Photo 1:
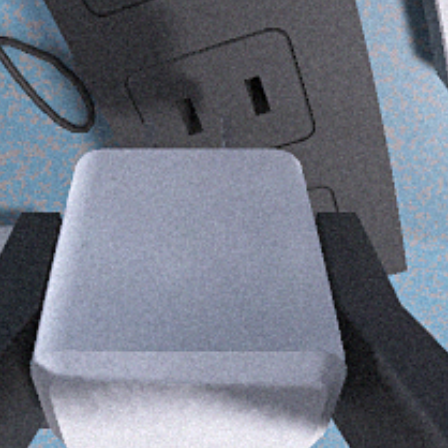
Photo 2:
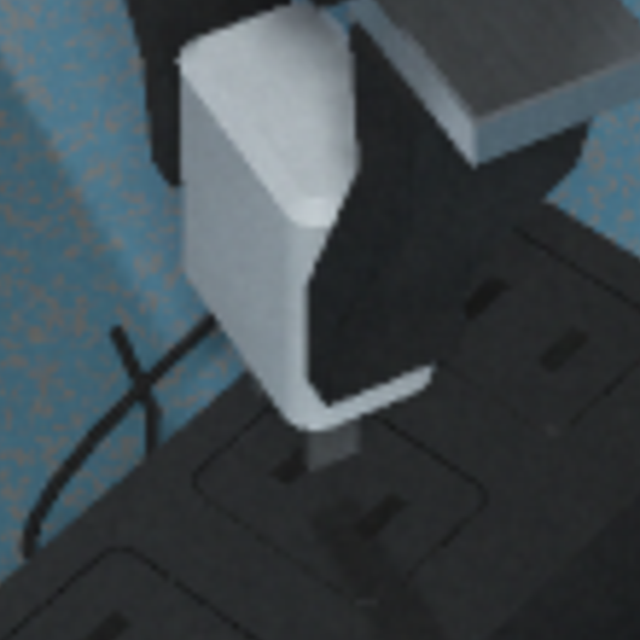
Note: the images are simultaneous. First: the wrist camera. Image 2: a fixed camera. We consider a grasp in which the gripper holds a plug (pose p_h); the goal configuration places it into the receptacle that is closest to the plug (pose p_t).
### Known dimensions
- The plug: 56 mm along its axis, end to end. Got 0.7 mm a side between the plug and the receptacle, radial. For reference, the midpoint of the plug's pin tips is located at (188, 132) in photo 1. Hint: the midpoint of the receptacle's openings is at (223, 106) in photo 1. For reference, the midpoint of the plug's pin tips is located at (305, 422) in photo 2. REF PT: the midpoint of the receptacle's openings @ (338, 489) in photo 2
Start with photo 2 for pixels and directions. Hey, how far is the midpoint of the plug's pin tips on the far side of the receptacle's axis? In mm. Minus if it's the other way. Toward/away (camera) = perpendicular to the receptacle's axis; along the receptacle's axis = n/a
+4.7

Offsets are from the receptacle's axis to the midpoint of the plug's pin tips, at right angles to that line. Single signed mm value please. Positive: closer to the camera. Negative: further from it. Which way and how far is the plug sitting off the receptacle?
-4.7

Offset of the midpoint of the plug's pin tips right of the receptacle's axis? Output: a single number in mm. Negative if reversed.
-4.2

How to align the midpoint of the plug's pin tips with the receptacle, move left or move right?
right

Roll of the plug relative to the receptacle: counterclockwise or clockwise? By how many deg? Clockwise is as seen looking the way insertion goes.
clockwise, 20.4 degrees

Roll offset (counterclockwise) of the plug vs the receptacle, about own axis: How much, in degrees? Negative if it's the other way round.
-20.4

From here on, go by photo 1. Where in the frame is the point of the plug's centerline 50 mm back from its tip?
(188, 379)

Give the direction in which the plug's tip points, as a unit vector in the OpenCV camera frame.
[0.00, -0.70, 0.72]

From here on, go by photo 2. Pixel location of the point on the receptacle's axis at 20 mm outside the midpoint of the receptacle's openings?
(341, 382)

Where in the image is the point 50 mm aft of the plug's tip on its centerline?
(308, 133)

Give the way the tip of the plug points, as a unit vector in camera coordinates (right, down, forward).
[0.04, 0.65, 0.76]

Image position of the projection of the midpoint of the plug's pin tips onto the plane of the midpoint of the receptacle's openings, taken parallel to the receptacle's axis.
(304, 457)

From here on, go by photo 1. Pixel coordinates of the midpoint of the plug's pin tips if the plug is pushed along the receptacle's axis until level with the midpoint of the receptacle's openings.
(188, 112)
